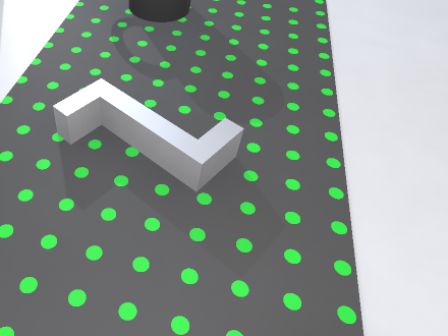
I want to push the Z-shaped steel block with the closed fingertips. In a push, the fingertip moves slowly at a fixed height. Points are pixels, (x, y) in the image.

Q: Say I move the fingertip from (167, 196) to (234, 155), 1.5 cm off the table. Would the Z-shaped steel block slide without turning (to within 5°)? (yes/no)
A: no
